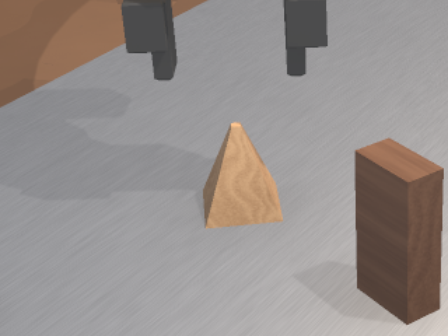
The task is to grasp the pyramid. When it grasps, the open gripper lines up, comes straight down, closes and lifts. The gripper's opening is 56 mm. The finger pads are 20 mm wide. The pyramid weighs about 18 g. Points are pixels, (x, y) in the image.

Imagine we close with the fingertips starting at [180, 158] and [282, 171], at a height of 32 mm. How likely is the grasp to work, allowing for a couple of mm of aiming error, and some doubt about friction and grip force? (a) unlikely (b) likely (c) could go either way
c
